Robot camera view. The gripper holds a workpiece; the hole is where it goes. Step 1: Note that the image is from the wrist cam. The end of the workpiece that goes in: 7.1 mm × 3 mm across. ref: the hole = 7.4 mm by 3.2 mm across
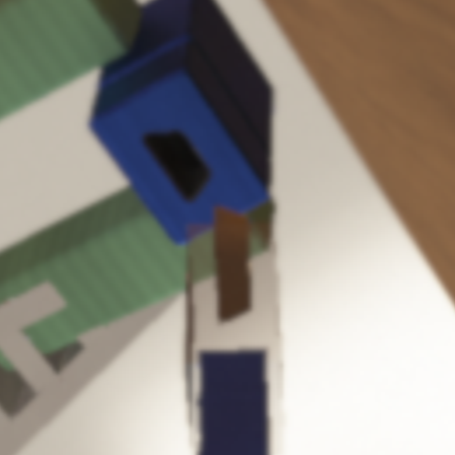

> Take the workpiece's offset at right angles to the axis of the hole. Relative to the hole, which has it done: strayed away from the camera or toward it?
away
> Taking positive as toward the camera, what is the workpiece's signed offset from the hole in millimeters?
-1.4 mm
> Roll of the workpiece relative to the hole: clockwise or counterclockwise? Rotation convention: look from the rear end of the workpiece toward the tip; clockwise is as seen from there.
clockwise
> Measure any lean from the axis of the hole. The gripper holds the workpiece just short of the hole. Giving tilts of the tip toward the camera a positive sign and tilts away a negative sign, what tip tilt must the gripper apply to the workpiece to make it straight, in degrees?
+2°
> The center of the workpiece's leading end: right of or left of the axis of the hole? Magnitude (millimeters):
right, 5.2 mm
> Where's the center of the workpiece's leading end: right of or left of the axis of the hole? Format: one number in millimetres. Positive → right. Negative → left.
5.2
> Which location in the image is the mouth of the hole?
(180, 161)
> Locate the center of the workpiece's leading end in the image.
(233, 239)
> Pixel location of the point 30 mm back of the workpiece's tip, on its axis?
(236, 440)
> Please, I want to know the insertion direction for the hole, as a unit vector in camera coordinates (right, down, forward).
[-0.01, -0.59, 0.80]
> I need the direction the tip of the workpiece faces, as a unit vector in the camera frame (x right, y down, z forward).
[-0.05, -0.57, 0.82]
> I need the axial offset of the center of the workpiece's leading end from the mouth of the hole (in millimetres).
10.7 mm
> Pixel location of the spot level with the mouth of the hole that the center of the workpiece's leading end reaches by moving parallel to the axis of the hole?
(236, 180)
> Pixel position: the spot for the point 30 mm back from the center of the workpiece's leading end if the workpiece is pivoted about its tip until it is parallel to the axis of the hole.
(220, 449)
